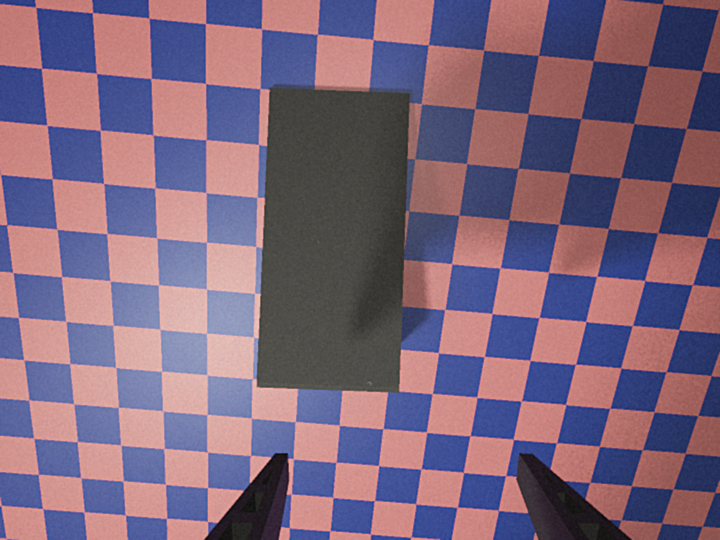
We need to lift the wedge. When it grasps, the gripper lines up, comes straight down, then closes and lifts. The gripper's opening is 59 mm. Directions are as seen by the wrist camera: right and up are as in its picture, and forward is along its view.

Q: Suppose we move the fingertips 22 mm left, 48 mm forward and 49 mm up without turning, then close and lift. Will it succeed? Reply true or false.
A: true

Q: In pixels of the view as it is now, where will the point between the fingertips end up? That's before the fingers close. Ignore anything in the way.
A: (328, 274)

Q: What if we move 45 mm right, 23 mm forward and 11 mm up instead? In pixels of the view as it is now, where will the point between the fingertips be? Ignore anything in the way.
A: (542, 397)

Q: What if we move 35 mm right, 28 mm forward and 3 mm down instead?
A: (503, 436)

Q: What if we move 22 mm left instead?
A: (318, 466)

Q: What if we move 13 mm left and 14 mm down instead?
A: (350, 521)

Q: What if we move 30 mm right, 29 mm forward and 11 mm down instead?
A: (488, 460)

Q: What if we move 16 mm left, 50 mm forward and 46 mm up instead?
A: (347, 283)
